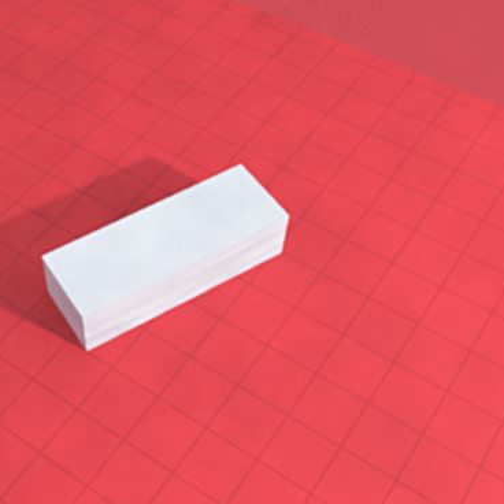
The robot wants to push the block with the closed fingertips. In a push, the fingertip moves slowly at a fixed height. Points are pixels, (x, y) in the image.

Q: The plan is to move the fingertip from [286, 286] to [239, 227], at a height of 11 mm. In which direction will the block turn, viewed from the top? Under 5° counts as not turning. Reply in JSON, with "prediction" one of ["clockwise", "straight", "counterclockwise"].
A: {"prediction": "counterclockwise"}

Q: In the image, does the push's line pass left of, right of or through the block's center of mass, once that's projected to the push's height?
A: Right of it

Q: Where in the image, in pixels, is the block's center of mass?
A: [166, 254]

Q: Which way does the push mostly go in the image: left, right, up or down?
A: up
